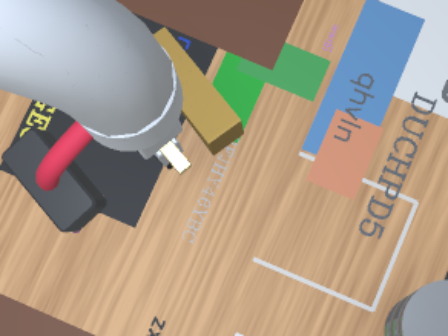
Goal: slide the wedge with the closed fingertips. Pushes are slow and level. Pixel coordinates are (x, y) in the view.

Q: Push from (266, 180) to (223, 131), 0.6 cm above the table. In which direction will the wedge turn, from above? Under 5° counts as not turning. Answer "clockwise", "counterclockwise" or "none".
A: none
